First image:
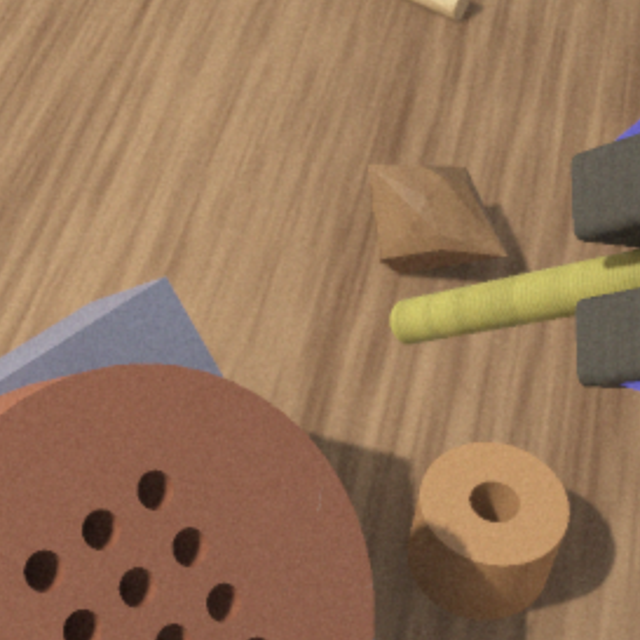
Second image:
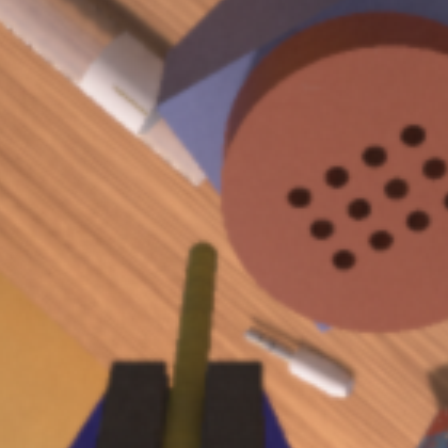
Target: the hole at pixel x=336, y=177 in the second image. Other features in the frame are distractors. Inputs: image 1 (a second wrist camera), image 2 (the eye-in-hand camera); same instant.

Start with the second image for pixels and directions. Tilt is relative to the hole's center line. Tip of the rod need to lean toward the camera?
Yes

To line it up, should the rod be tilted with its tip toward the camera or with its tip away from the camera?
Tilt it 3.5° with its tip toward the camera.

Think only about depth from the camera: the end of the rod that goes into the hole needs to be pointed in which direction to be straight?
Toward the camera

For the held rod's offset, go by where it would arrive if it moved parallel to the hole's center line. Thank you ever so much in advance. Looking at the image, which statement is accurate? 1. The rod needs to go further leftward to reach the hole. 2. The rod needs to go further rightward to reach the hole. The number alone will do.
2

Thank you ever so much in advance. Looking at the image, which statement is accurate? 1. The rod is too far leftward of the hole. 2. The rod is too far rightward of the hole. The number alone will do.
1

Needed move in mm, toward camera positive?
-10 mm
